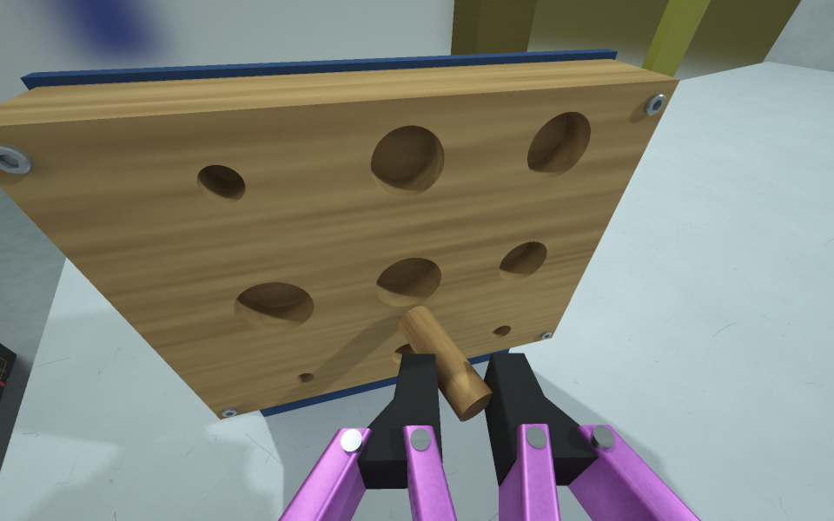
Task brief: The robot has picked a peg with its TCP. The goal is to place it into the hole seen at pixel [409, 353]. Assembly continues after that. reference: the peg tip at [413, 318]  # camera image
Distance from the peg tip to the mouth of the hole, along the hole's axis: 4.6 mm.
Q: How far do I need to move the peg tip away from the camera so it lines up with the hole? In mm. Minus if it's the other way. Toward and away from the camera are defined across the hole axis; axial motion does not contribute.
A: +28.5
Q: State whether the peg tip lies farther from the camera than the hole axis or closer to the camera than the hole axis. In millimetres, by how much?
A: 28.5 mm closer
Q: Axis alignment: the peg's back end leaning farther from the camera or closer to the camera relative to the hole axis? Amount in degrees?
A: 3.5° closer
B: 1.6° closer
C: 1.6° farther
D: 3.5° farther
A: D
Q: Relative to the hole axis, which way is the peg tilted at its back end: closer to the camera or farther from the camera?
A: Farther
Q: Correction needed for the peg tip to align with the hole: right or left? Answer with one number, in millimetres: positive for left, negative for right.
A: +5.4
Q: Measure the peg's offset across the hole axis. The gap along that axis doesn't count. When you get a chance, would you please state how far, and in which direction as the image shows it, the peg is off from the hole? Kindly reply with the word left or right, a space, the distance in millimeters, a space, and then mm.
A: right 5.4 mm
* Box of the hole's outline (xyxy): [394, 343, 424, 362]
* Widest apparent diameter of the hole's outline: 32 px
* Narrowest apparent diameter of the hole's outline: 17 px
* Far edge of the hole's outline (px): [412, 361]
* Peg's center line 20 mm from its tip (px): [446, 363]
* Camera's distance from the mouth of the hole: 14.2 cm
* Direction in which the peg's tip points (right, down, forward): [-0.51, -0.59, 0.62]
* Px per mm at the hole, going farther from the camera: 1.3
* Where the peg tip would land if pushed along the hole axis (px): [410, 308]
